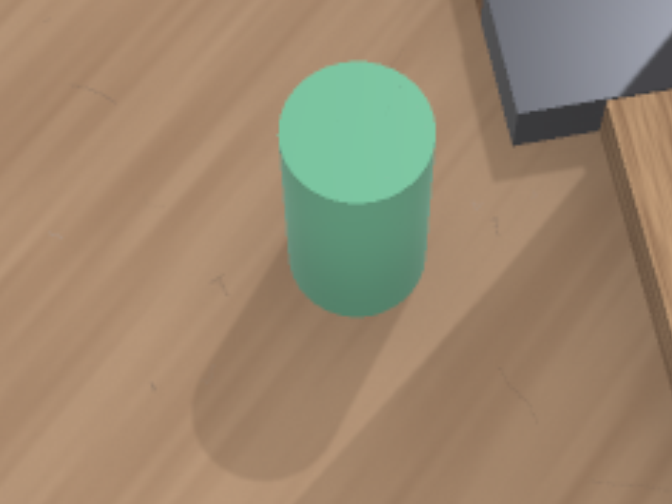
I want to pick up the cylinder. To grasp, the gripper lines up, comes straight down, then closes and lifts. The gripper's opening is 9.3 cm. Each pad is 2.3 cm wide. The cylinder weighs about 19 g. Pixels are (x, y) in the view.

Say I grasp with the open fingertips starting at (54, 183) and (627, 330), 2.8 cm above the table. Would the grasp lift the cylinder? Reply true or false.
true
